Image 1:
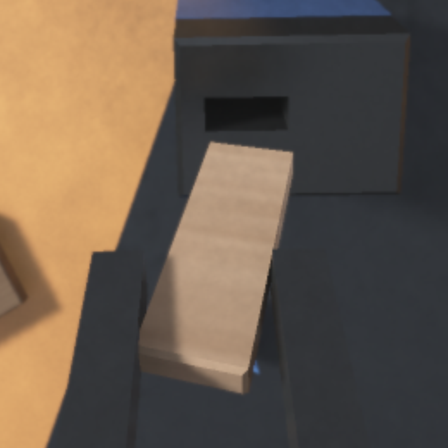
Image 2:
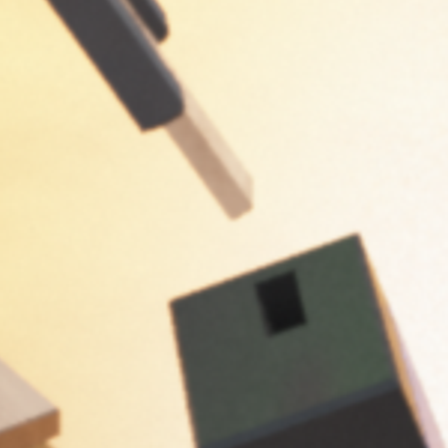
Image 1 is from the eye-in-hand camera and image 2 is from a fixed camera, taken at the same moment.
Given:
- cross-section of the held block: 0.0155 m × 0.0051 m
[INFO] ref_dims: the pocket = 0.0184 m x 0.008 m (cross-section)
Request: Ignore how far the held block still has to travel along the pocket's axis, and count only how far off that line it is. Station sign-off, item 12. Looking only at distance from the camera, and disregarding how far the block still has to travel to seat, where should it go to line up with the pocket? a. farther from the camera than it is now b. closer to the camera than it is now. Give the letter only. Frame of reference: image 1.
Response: a
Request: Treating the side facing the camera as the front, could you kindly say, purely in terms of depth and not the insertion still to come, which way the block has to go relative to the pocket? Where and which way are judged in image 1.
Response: Toward the back
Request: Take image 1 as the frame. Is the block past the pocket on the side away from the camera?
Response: No
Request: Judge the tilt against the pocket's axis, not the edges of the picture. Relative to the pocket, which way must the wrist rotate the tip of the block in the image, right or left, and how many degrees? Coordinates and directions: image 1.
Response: Left, 16 degrees
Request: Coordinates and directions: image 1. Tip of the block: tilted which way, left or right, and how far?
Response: 16° to the right
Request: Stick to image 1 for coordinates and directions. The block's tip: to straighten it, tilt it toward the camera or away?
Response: Away, by 12°.
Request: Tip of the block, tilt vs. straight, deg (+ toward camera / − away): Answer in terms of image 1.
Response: 12°
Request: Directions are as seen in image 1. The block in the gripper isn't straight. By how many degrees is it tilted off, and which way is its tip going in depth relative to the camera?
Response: 12°, tip toward the camera
